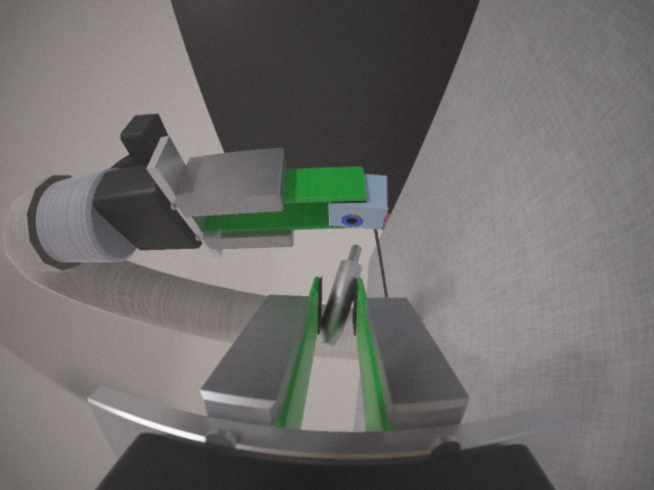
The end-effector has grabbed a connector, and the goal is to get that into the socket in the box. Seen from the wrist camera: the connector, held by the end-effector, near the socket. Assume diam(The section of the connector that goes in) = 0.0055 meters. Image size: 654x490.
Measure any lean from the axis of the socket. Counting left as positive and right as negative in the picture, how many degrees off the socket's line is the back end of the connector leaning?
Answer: 12°

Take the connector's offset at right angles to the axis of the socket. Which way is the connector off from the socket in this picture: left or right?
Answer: right

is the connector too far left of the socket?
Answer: no

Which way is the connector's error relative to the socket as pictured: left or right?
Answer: Right
